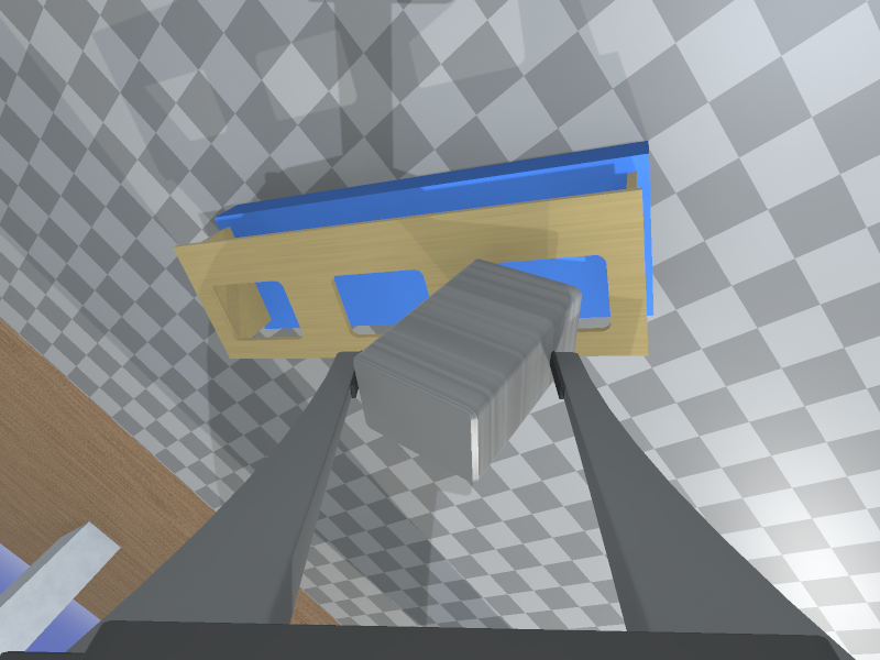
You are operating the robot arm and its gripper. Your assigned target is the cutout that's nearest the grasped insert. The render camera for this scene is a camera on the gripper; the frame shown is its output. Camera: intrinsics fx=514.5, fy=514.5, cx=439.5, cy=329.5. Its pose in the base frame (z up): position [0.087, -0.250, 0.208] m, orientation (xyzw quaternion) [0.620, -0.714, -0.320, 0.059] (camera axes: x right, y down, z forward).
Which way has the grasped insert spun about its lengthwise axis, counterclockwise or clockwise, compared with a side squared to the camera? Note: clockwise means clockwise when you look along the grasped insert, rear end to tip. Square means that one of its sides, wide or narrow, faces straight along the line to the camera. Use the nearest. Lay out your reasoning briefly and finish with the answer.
Across its tip, its midline runs from [478, 290] to [576, 322]
Square to the camera, that would run from [485, 268] to [564, 343]
So it's rolled about 33° counterclockwise
Final answer: Counterclockwise
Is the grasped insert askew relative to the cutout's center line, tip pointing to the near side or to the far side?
Near side
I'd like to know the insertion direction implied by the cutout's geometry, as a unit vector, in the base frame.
[0.00, 0.00, -1.00]
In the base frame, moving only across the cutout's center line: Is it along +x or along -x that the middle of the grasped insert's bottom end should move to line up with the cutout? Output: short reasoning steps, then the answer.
Move right ≈ 6.6 mm, along [-0.40, -0.92, 0.00]
Move to the far side ≈ -0.9 mm, along [-0.92, 0.40, 0.00]
x: 6.6 × -0.4 + -0.9 × -0.92 = -1.8 mm
Final answer: -x
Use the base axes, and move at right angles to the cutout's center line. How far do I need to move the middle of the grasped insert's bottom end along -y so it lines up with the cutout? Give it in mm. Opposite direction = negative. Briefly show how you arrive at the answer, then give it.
Move right ≈ 6.6 mm, along [-0.40, -0.92, 0.00]
Move to the far side ≈ -0.9 mm, along [-0.92, 0.40, 0.00]
y: 6.6 × -0.92 + -0.9 × 0.4 = -6.4 mm
Final answer: 6.4
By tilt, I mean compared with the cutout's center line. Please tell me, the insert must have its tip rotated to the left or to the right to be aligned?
To the left.
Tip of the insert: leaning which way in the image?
Right
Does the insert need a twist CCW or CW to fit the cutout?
It needs a 12° twist CCW.
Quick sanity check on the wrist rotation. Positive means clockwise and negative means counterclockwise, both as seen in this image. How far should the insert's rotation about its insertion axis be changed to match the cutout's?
-12°
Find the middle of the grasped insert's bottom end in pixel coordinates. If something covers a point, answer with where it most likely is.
[524, 305]
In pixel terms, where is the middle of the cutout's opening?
[547, 297]
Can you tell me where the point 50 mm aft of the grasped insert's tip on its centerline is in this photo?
[441, 391]
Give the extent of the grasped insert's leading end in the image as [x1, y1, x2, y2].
[477, 259, 580, 352]
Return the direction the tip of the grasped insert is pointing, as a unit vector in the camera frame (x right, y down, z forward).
[0.58, -0.52, 0.63]
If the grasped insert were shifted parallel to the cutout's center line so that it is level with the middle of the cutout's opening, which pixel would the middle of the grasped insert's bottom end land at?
[528, 293]
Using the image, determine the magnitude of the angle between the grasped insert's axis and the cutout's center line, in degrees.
18°
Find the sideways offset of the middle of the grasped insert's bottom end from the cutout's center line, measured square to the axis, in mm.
6.7 mm
